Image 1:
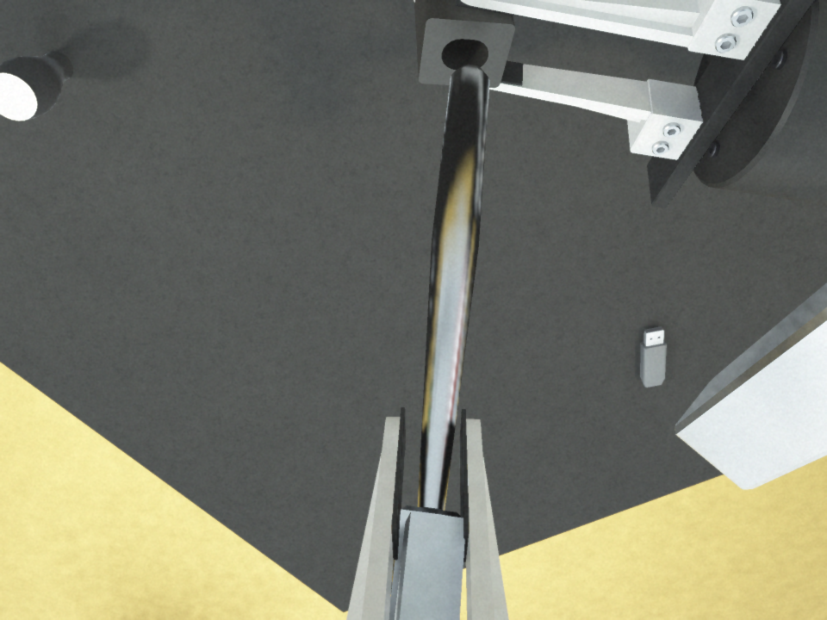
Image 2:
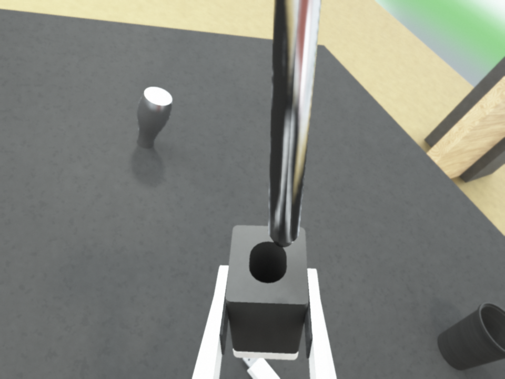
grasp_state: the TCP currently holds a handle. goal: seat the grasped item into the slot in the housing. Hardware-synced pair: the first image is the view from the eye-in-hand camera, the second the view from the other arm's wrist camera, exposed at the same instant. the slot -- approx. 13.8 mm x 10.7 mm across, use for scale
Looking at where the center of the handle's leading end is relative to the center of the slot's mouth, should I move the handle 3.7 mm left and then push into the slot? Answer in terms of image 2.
Not yet. Swing the handle's rear end 8° closer to the camera, pivoting on its leading end. Then make that move, and push it straight in.

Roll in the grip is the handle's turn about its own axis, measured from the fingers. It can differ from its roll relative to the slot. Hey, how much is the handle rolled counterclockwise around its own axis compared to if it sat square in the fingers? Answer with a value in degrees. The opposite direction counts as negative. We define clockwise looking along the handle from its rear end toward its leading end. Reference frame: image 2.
-8

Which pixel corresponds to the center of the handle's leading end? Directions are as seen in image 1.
(470, 71)

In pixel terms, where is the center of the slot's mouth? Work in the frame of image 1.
(465, 55)

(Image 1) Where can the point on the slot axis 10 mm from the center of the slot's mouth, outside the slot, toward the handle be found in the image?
(467, 78)

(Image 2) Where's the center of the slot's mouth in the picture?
(268, 261)

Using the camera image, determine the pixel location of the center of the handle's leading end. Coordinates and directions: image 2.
(282, 238)

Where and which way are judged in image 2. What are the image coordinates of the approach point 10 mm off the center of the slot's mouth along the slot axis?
(268, 241)

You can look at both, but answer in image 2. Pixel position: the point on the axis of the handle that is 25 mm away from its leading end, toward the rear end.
(287, 158)

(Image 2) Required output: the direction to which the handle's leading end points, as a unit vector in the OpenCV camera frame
[0.00, 0.78, 0.63]

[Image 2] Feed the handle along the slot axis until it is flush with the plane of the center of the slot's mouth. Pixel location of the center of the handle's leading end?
(281, 262)

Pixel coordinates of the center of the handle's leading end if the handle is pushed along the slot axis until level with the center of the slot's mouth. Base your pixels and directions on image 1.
(467, 44)
